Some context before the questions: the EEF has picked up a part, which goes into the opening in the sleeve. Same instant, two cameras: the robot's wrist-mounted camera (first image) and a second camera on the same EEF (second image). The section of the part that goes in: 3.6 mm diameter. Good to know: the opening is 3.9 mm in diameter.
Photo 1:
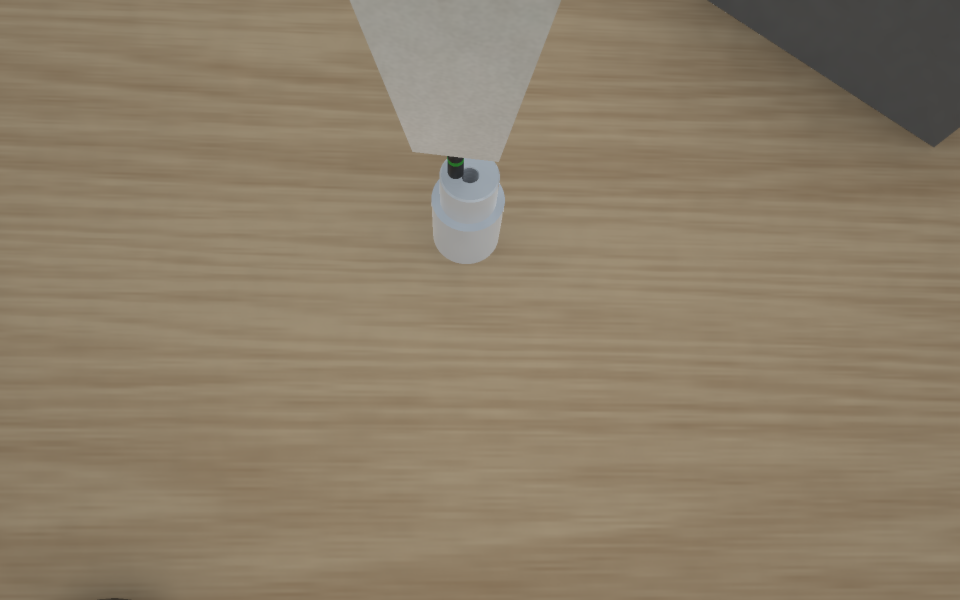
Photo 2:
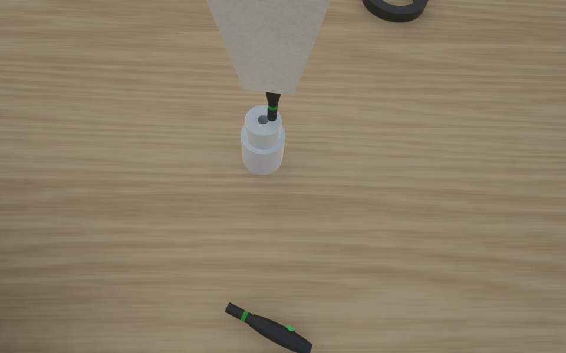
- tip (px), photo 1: [455, 172]
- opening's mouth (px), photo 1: [469, 174]
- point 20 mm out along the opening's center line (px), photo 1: [473, 118]
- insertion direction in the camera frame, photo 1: [-0.05, 0.35, 0.94]
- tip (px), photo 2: [271, 117]
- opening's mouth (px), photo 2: [263, 119]
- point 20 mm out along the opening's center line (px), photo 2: [263, 83]
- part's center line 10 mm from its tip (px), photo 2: [273, 98]
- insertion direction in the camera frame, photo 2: [-0.06, 0.43, 0.90]
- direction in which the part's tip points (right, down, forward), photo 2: [-0.07, 0.52, 0.85]
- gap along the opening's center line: 1.1 mm
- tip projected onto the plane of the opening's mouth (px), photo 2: [271, 119]
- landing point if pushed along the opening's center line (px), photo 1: [455, 174]
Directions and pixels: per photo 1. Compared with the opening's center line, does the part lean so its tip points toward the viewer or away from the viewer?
away
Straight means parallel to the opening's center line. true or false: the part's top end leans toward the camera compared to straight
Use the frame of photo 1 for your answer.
true
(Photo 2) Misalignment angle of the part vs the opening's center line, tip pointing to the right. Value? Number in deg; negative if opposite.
0
